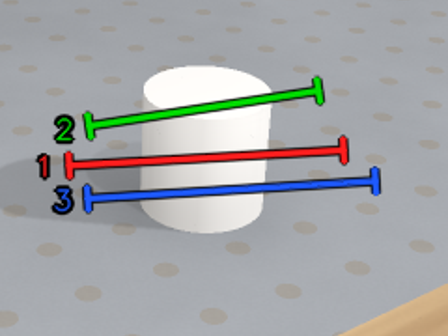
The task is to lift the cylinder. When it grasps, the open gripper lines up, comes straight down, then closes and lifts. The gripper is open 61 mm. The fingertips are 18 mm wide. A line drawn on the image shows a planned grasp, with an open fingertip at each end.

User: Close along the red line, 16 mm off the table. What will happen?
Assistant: It's held firmly, and lifts cleanly.
